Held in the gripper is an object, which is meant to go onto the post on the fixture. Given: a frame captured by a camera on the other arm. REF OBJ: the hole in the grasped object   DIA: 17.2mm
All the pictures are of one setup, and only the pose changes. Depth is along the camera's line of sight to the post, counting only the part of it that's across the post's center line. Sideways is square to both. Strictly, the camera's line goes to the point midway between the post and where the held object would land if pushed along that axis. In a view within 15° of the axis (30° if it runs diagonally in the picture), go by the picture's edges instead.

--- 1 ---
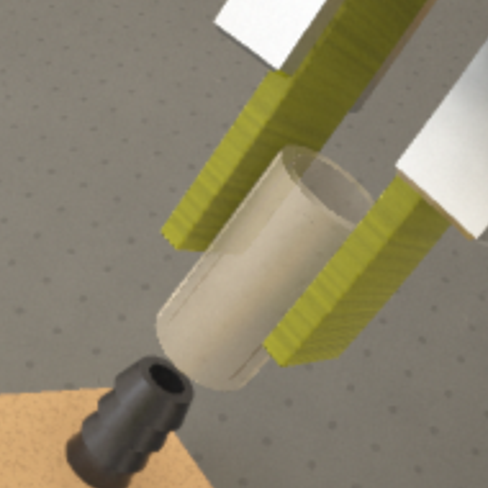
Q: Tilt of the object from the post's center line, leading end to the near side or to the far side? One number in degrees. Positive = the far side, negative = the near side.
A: 10.6
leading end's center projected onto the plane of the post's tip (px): [178, 378]

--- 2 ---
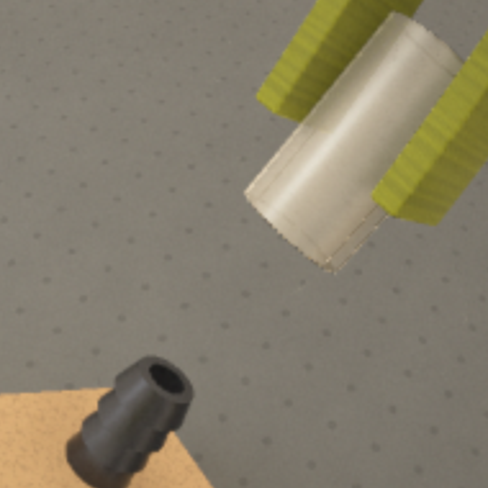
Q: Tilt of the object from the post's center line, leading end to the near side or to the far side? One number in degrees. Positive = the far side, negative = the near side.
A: -6.0
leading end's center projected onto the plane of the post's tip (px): [176, 378]

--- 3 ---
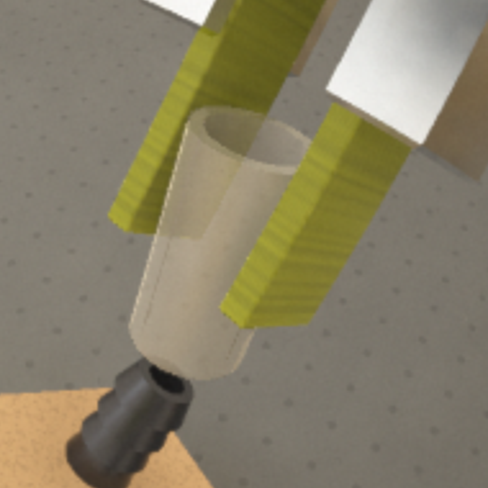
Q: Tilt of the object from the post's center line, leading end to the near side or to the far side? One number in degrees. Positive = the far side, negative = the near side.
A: 14.0
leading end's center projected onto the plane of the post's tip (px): [154, 380]

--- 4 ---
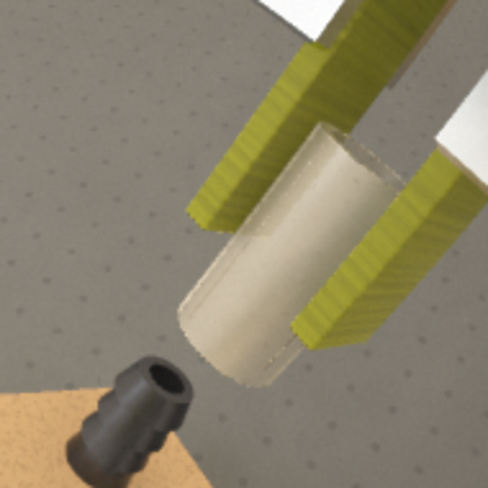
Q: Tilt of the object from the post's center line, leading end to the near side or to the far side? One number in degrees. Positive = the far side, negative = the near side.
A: 1.1
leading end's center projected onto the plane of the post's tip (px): [179, 401]

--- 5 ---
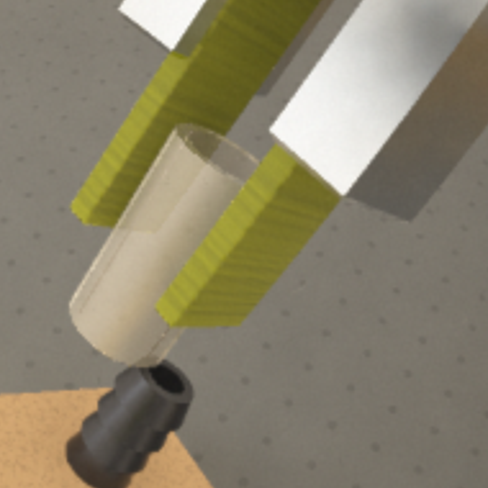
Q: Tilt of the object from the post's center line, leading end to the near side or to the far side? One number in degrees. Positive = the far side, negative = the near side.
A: 2.8
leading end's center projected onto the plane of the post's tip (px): [116, 330]

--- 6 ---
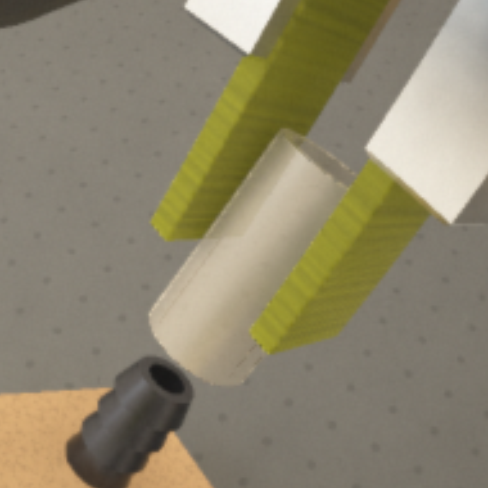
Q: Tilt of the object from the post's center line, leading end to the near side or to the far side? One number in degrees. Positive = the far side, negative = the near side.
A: 0.0
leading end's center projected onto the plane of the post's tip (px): [166, 383]
